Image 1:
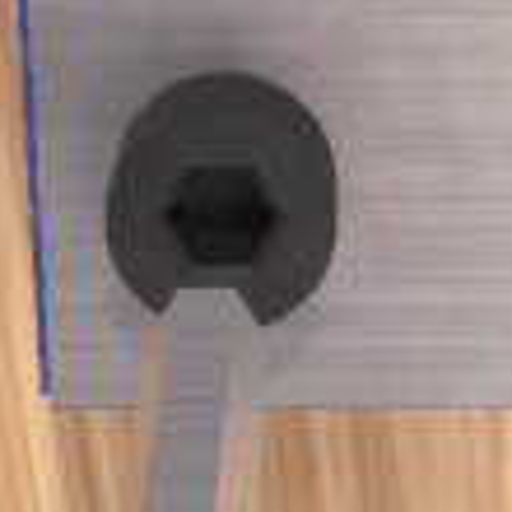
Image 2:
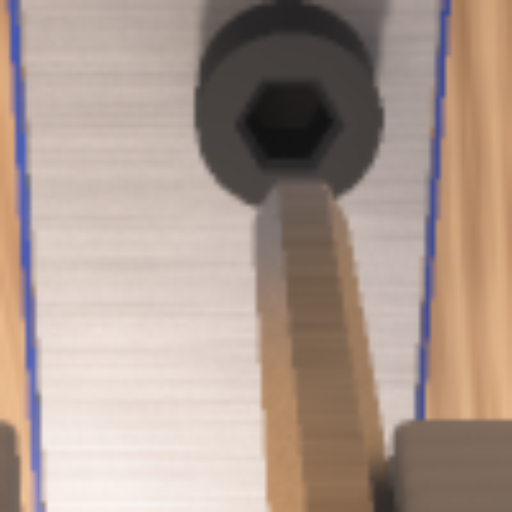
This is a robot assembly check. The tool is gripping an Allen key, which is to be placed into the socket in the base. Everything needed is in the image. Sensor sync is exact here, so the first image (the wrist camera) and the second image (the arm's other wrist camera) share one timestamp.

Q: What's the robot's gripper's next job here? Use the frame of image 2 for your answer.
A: It's lined up and straight, so guide it straight in.
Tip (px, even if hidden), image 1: [207, 335]
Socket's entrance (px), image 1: [220, 224]
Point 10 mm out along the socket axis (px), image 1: [215, 271]
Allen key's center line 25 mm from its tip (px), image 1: [188, 501]
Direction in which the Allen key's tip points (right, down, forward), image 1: [0.00, -0.46, 0.89]
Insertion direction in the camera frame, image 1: [0.00, -0.46, 0.89]
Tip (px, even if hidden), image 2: [299, 218]
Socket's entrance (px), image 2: [289, 124]
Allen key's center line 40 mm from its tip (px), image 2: [327, 466]
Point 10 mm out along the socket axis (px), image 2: [293, 164]
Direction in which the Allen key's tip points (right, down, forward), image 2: [0.00, -0.49, 0.87]
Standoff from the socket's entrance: 2.21 cm
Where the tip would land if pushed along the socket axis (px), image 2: [289, 124]
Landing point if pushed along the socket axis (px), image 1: [221, 224]
